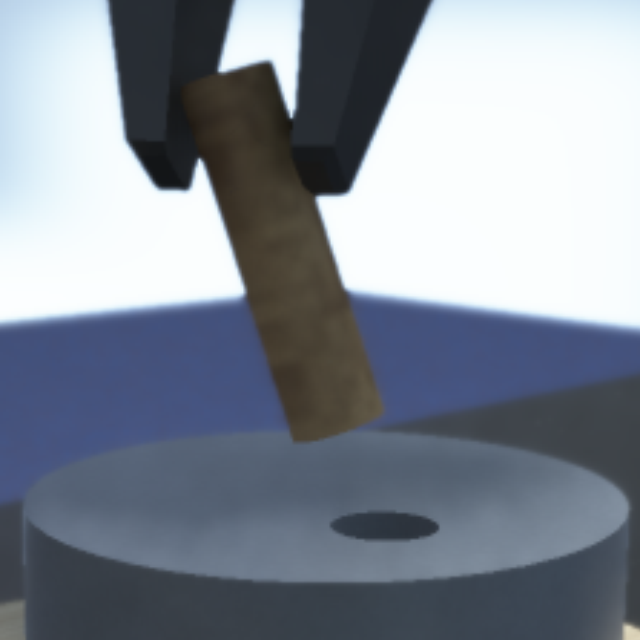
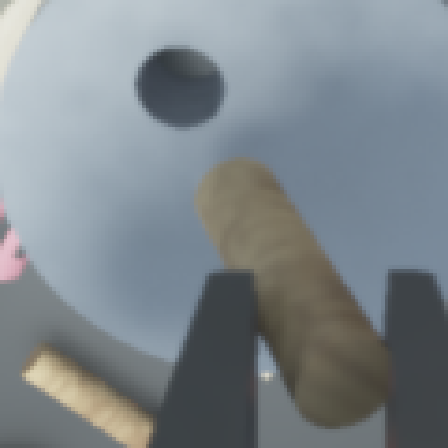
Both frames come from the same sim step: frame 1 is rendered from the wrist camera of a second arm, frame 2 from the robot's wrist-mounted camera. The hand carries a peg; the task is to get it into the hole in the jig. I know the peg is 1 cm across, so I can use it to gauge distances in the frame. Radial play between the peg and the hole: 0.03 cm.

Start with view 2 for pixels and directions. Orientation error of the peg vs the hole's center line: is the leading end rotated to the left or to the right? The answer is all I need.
left
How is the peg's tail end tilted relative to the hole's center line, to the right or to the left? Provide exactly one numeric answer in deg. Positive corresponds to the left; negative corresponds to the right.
-18
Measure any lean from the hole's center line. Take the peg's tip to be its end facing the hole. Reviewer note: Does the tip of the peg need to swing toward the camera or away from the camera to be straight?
The tip needs to swing 5° toward the camera.
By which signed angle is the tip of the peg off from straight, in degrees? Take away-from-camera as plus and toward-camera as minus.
+5°
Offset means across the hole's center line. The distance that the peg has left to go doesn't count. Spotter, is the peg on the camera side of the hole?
No
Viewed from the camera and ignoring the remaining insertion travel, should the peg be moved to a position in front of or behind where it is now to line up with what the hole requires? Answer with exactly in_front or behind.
in_front
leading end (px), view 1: (339, 426)
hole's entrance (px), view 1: (384, 526)
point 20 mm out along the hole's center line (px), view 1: (388, 319)
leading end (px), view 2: (236, 195)
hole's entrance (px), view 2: (180, 88)
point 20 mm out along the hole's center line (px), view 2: (162, 172)
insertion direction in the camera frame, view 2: [-0.01, -0.56, 0.83]
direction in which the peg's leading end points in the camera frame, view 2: [-0.33, -0.51, 0.80]
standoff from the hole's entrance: 7.4 mm
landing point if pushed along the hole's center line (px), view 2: (239, 164)
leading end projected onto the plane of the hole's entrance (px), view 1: (338, 496)
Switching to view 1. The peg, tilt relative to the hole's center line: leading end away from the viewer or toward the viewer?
toward
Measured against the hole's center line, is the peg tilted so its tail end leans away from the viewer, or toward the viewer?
away
